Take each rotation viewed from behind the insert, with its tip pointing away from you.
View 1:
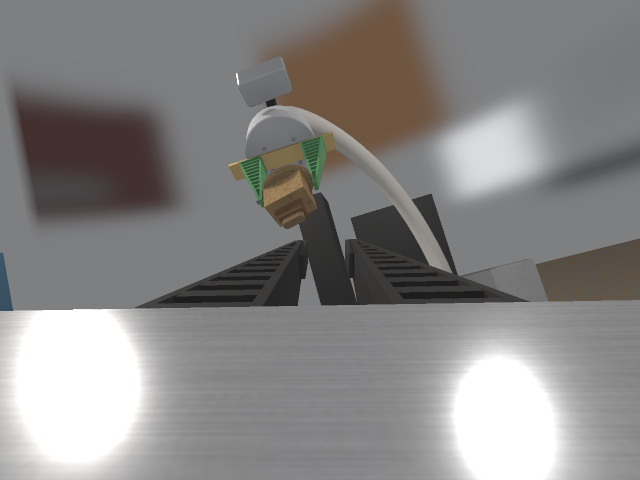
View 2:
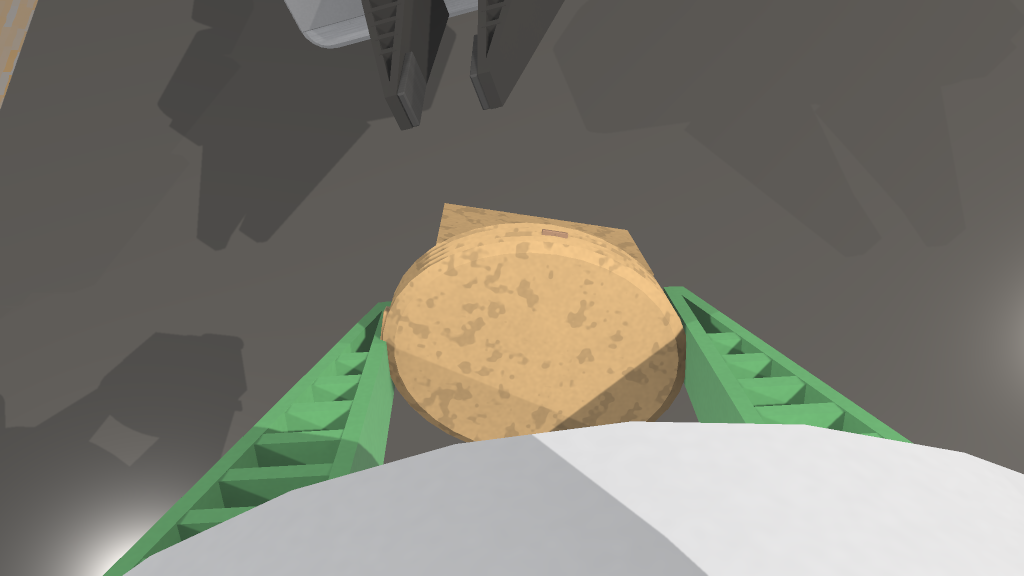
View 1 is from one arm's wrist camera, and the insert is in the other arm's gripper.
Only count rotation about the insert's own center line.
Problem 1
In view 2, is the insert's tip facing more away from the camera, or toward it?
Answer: Away
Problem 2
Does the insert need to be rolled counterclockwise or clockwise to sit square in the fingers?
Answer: Counterclockwise
